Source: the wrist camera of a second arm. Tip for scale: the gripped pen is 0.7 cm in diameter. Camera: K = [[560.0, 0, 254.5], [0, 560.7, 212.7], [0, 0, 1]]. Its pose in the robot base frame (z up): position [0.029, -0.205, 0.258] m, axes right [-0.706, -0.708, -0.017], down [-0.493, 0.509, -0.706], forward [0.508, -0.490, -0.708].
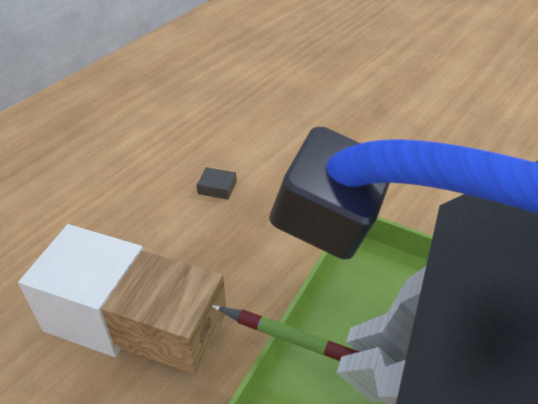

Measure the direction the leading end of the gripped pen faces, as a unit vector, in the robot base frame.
[0.94, 0.35, -0.01]

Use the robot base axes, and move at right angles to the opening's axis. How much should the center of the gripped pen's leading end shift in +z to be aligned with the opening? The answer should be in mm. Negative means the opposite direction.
-9.5

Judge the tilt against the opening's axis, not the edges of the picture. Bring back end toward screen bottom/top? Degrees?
Toward screen top, 2.5°

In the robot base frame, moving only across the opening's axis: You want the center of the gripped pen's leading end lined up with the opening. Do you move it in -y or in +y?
+y

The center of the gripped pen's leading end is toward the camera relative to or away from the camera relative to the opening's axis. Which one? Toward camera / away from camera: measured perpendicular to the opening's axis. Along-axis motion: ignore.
toward

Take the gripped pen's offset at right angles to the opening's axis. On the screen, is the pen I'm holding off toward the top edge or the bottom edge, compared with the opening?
top

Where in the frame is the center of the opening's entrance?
(205, 330)

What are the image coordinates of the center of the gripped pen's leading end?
(212, 305)

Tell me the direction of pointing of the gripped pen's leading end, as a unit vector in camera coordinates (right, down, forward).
[-0.91, -0.27, 0.31]

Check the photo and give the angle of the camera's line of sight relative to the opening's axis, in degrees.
73.2

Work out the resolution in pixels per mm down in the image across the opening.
2.1

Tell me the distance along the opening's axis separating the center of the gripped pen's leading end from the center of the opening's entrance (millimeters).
0.6

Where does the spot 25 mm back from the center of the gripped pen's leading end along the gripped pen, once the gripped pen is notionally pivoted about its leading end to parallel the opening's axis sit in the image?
(260, 321)

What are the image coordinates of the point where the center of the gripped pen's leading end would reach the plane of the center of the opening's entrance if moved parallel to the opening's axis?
(211, 305)
